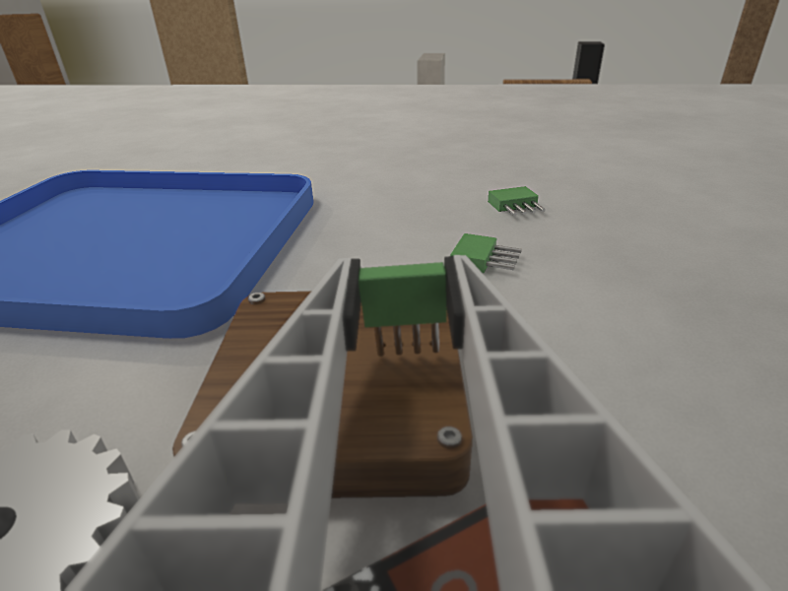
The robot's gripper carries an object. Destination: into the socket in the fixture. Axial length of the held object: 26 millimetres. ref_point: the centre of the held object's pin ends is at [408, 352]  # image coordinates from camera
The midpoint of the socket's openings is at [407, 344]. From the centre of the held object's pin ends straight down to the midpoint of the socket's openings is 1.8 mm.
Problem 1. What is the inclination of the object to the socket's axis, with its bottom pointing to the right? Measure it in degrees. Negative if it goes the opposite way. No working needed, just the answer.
3

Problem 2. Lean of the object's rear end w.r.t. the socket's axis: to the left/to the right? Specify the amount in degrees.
3° left

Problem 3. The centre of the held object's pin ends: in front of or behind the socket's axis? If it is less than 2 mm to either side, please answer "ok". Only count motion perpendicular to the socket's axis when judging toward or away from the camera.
in front

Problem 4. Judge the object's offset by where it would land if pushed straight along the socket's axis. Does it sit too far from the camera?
No.

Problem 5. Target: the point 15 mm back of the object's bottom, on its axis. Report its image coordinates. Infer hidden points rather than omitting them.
[404, 307]

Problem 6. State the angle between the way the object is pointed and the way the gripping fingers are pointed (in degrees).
91

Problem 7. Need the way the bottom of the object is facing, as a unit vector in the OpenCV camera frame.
[0.08, 0.84, 0.53]

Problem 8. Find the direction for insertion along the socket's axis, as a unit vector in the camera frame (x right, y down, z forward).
[0.03, 0.84, 0.54]

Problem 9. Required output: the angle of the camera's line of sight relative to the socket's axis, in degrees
52

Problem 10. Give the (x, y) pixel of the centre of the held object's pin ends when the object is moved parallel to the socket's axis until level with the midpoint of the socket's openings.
[408, 357]

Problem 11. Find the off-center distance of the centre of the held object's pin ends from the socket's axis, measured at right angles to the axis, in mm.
6.0
